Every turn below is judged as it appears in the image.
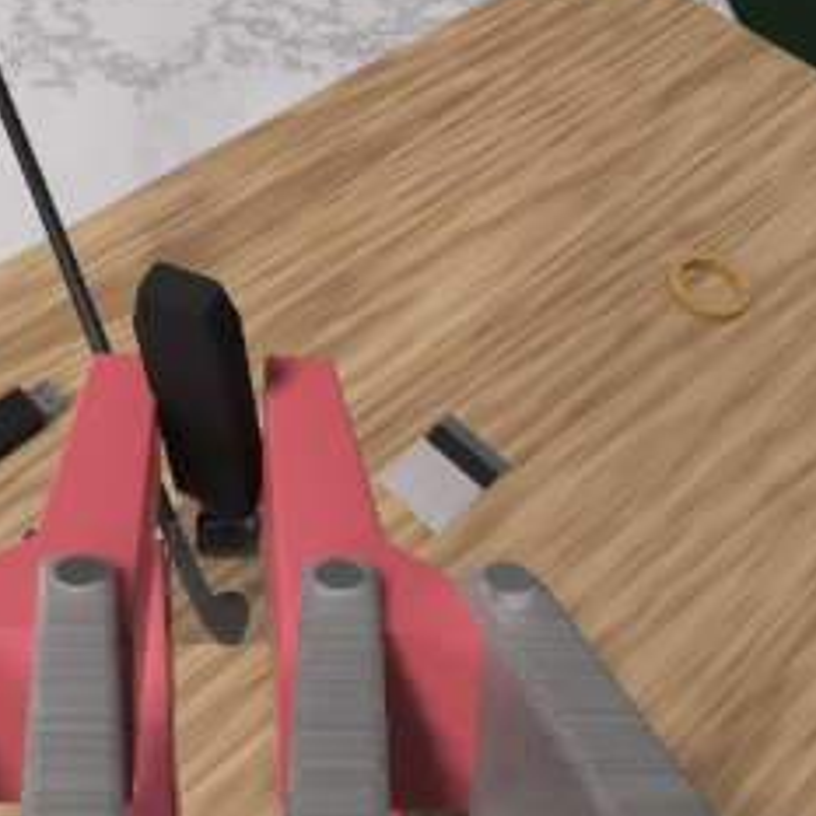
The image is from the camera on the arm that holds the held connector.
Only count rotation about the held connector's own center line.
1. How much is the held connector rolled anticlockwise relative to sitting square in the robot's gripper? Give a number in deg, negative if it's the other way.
-27
